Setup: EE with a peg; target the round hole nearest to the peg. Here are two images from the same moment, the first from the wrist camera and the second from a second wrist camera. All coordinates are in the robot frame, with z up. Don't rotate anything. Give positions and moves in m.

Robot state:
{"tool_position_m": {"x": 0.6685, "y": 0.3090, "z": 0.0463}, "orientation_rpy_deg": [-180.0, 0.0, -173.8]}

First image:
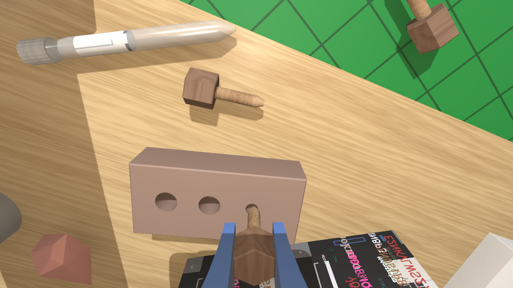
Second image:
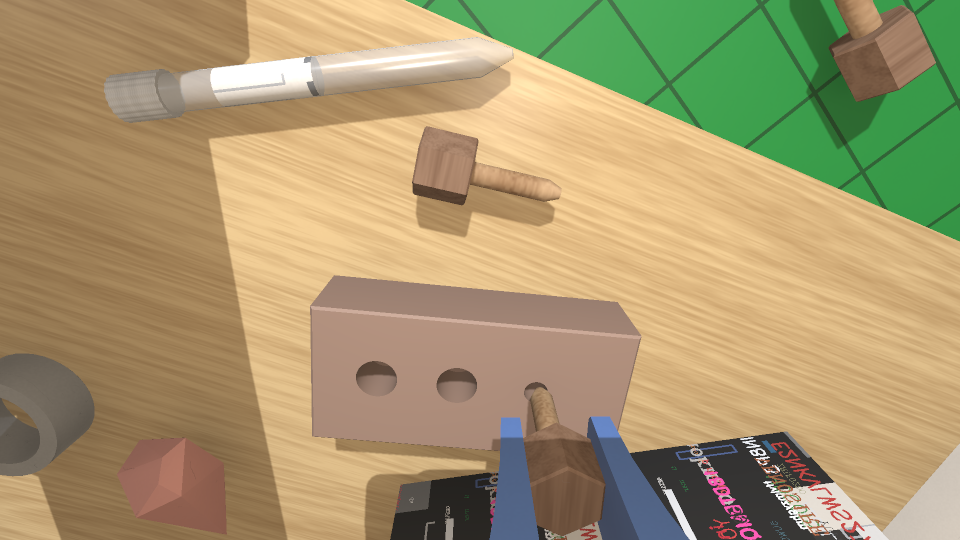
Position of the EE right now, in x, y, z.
{"x": 0.6685, "y": 0.3090, "z": 0.0463}
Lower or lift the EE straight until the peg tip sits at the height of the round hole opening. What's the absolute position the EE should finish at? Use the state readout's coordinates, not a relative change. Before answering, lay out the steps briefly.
Now at {"x": 0.6685, "y": 0.3090, "z": 0.0463}
Move by {"x": 0.0000, "y": 0.0000, "z": -0.0002}
x: 0.6685 + 0.0000 = 0.6685
y: 0.3090 + 0.0000 = 0.3090
z: 0.0463 - 0.0002 = 0.0461
Answer: {"x": 0.6685, "y": 0.3090, "z": 0.0461}
